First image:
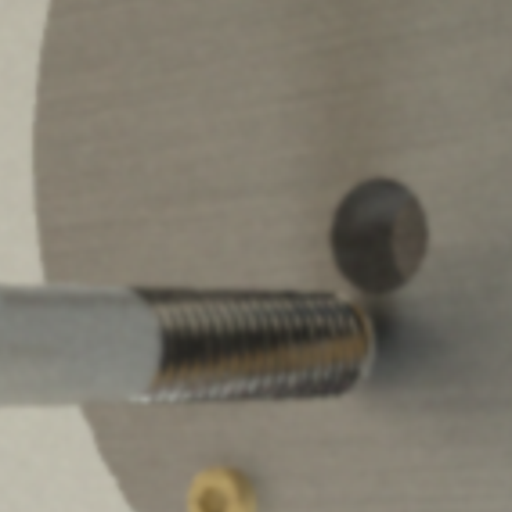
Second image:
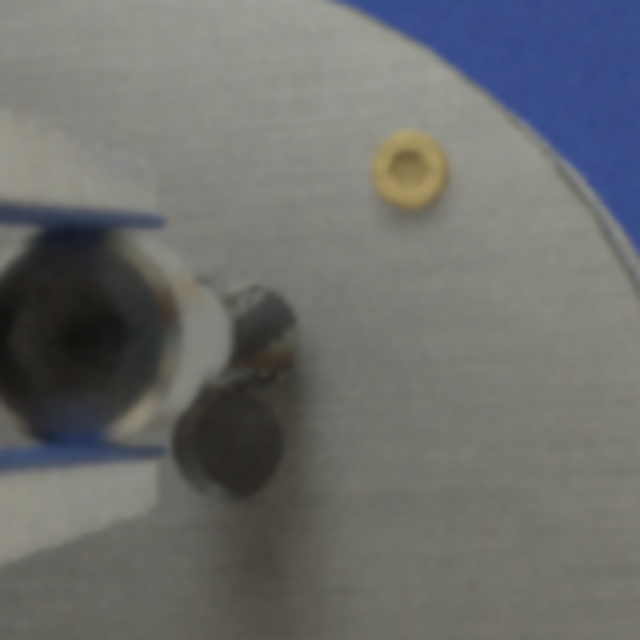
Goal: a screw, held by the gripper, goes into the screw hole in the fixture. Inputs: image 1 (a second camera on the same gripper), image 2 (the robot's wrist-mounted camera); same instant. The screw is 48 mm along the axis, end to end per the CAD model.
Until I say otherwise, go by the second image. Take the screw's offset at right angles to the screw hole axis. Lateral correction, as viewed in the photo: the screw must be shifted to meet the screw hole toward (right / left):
Left
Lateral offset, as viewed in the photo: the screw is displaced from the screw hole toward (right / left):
Right
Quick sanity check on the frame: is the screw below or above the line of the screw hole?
Above
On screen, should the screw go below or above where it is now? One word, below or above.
below
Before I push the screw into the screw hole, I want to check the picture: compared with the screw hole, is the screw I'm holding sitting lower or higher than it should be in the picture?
higher
